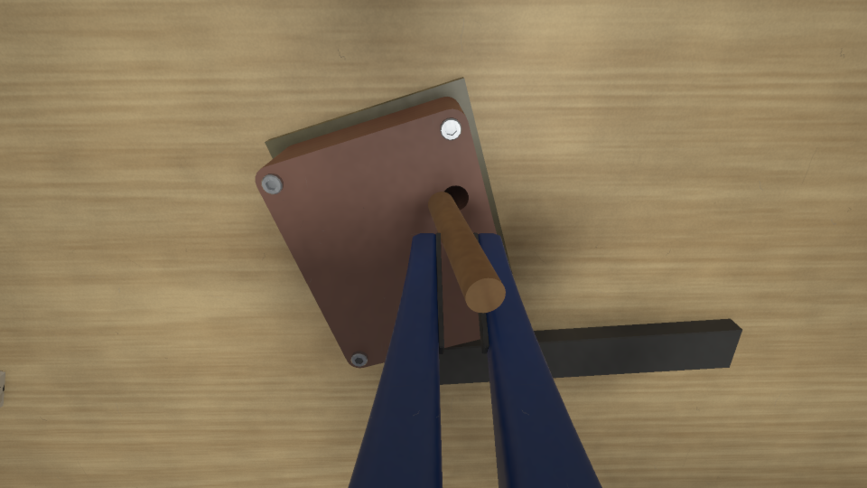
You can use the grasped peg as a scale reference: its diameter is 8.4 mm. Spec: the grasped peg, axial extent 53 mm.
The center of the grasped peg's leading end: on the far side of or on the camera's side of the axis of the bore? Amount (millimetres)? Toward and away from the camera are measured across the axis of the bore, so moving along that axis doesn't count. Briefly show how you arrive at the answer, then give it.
Leading end at x=440, y=204, bore at x=455, y=198
Gap along the axis ≈ 0.7 mm
Pushed straight in, it lands at x=440, y=203
Its miss has a component of 2.6 px away from the camera
Scale that way ≈ 2.9 px/mm
Offset = 2.6 / 2.9 = 0.9 mm
Answer: far side, 0.9 mm

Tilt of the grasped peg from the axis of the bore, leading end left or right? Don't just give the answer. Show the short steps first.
Leading end at x=440, y=204
50 mm back along its center line: x=481, y=287
If it were straight, that would be at x=450, y=291
The difference has a component of 31.5 px right
At about 4.76 px/mm, that's 31.5 / 4.76 = 6.6 mm
Its tail end leans asin(6.6 / 50) = 8° that way, so its leading end points left
Answer: left

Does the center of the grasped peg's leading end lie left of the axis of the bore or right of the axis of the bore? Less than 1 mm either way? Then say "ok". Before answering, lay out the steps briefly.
Leading end at x=440, y=204, bore at x=455, y=198
Gap along the axis ≈ 0.7 mm
Pushed straight in, it lands at x=440, y=203
Its miss has a component of 15.0 px left
Scale that way ≈ 3.11 px/mm
Offset = 15.0 / 3.11 = 4.8 mm
Answer: left
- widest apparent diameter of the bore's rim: 27 px
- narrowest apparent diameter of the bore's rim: 25 px
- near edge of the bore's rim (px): x=453, y=185
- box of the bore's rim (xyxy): [441, 185, 468, 211]
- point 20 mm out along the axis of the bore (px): x=460, y=223
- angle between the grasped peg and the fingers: 29°
